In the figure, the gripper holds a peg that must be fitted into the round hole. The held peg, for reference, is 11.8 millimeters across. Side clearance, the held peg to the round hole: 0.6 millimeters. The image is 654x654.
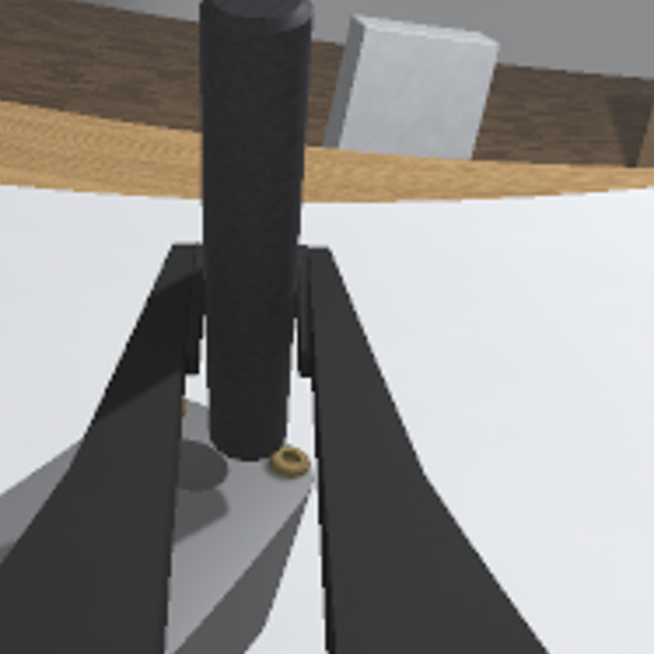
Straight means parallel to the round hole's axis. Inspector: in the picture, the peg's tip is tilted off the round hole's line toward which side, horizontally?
Right
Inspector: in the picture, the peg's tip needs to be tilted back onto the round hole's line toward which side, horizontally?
Left
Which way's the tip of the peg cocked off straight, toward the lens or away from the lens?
Away
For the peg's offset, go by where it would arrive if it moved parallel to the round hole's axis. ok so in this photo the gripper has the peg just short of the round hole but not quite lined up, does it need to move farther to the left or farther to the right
farther to the left
